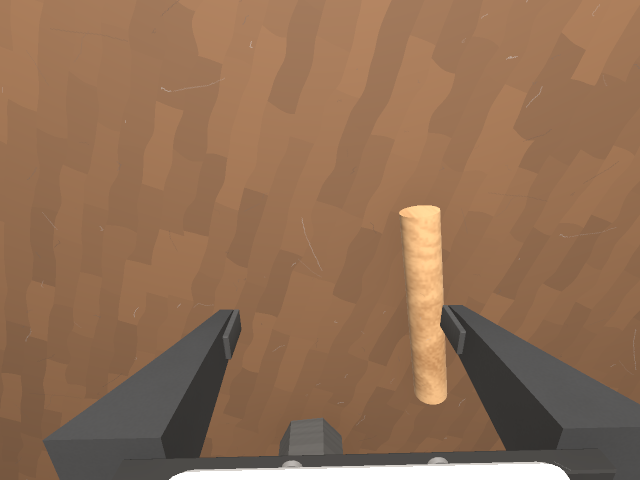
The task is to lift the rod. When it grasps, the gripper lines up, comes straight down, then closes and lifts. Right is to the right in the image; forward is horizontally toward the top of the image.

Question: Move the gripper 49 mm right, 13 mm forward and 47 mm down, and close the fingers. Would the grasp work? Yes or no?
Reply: Yes

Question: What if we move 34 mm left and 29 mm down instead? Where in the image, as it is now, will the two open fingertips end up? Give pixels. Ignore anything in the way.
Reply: (188, 288) and (358, 285)

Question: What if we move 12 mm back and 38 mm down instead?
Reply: (256, 298) and (414, 295)

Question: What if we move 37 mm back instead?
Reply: (246, 381) and (431, 377)

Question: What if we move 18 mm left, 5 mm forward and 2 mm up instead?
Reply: (198, 312) and (404, 307)

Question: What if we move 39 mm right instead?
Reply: (325, 318) and (524, 314)

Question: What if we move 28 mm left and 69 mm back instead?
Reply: (199, 429) and (372, 425)

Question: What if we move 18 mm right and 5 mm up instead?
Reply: (278, 325) and (484, 321)
